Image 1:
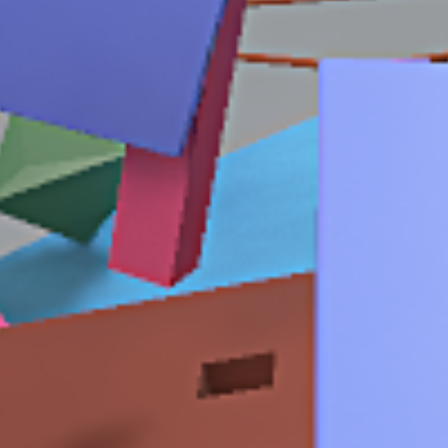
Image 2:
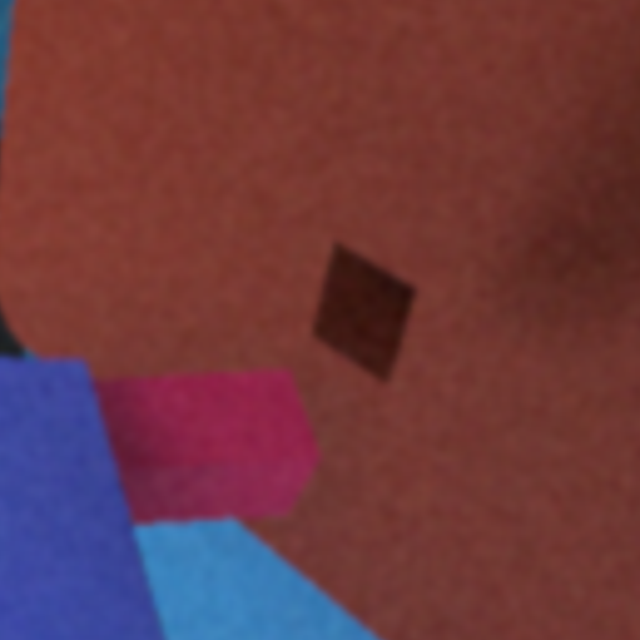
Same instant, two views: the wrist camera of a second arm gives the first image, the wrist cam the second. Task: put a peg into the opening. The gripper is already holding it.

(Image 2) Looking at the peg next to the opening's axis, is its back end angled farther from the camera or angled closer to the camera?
farther
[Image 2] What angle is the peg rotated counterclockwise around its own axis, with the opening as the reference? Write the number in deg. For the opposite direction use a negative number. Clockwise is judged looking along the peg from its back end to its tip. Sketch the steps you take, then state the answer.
Across its tip, its midline runs from (274, 400) to (303, 487)
Matched to the opening, that would run from (269, 413) to (308, 474)
So it's rolled about 20° clockwise
Final answer: -20
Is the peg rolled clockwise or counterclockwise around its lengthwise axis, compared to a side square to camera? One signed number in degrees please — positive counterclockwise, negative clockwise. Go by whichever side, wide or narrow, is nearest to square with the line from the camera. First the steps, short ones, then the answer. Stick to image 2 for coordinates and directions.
Across its tip, its midline runs from (274, 400) to (303, 487)
Square to the camera, that would run from (284, 390) to (291, 495)
So it's rolled about 33° counterclockwise
Final answer: +33
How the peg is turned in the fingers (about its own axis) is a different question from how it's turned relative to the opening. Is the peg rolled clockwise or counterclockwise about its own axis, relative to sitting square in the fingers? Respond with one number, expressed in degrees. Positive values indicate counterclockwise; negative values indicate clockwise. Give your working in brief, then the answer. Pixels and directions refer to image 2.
Across its tip, its midline runs from (274, 400) to (303, 487)
Square in the fingers, that would run from (269, 413) to (308, 474)
So it's rolled about 21° clockwise
Final answer: -21
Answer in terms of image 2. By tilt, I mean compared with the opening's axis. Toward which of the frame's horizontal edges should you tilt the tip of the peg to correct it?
Toward the top edge
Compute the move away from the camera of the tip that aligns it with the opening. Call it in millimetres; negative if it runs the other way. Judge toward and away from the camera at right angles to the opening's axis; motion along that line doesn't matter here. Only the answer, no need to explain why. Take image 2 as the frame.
+2.7
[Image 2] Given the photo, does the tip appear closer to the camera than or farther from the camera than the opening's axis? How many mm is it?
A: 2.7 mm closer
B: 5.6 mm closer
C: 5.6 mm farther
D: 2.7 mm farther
A
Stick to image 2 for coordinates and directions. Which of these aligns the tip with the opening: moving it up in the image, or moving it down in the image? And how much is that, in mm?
up, 8.5 mm
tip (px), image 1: (153, 268)
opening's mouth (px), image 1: (236, 374)
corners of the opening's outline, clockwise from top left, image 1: (202, 363), (275, 351), (273, 386), (196, 399)
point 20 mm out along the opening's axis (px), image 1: (201, 227)
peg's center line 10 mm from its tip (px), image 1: (165, 193)
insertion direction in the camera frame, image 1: [0.17, 0.85, 0.50]
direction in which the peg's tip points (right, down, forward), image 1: [-0.20, 0.86, 0.48]
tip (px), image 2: (288, 442)
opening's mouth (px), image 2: (361, 312)
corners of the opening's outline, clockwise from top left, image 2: (334, 239), (417, 288), (388, 386), (310, 334)
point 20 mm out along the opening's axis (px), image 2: (180, 367)
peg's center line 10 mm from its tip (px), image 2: (168, 450)
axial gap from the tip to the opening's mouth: 14.3 mm
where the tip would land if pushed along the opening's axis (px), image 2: (416, 398)
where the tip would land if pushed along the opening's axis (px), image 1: (179, 369)
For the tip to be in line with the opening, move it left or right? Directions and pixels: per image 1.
right
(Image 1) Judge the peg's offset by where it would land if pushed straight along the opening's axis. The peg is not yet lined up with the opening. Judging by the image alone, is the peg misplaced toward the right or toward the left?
Toward the left
